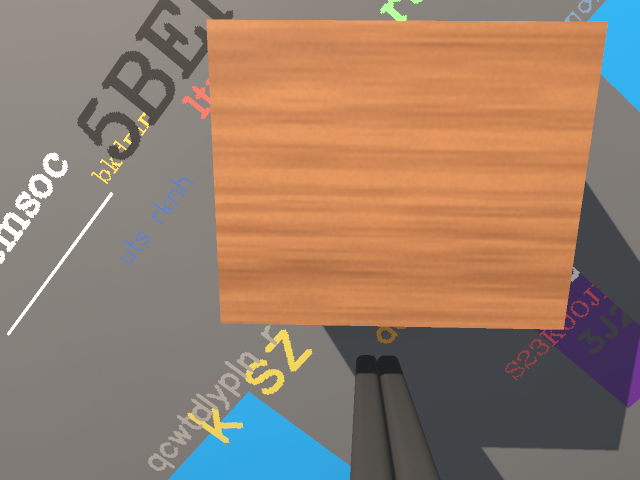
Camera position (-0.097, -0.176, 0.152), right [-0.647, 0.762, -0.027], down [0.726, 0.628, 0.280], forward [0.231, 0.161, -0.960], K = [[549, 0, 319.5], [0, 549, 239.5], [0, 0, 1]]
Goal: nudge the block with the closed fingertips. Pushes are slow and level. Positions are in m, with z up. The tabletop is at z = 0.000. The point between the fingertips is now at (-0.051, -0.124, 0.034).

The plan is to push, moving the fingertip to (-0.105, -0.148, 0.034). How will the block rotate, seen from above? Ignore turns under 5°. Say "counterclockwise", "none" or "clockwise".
counterclockwise
